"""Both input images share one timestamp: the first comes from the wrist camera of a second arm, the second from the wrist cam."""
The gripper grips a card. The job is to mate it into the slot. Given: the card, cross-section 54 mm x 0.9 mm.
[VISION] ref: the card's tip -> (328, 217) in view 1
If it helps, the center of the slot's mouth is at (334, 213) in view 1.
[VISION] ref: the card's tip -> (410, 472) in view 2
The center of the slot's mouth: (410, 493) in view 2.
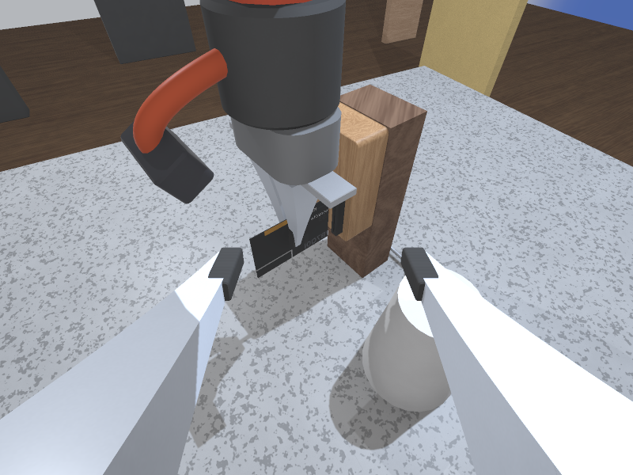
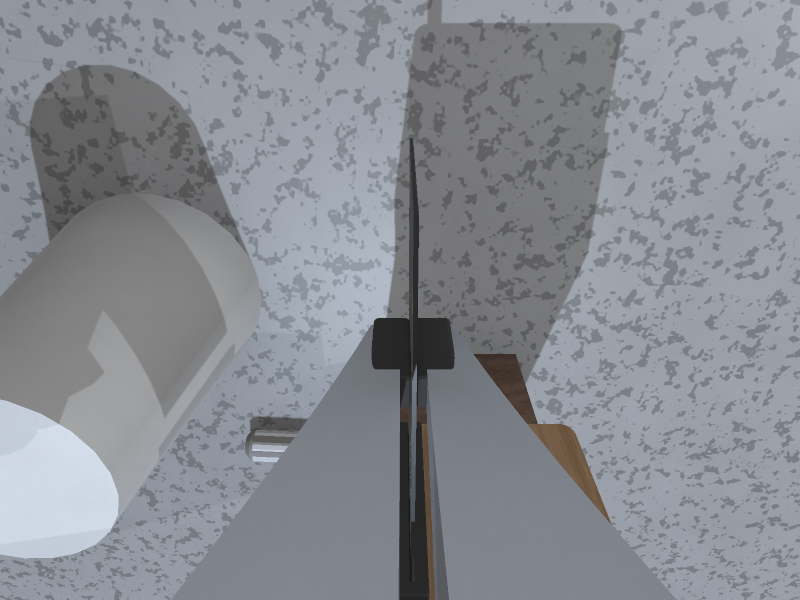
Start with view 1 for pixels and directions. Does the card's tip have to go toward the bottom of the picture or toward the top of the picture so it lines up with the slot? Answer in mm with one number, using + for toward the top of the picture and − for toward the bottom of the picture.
0.0
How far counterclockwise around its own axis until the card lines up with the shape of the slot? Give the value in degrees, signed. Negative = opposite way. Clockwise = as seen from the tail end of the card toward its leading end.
0.0
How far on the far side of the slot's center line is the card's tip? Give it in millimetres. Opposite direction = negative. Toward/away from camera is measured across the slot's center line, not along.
0.0
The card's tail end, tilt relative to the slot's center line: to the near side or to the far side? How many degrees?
0.2 degrees to the near side
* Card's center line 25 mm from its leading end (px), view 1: (308, 228)
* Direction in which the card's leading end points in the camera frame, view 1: [0.78, -0.46, 0.43]
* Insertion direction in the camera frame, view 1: [0.78, -0.46, 0.43]
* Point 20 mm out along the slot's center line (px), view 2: (411, 441)
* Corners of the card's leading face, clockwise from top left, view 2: (408, 411), (411, 411), (414, 553), (410, 553)
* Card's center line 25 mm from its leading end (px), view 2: (411, 402)
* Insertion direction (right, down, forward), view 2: [0.00, 0.87, 0.49]
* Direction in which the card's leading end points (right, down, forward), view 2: [0.00, 0.87, 0.49]
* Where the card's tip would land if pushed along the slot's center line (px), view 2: (410, 493)
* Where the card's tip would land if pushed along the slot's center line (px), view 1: (334, 213)
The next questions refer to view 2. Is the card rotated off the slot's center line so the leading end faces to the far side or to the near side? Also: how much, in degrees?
0.2 degrees to the far side
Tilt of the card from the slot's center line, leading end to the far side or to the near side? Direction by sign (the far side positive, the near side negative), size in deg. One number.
0.2
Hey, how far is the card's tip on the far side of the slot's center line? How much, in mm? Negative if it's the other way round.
0.0
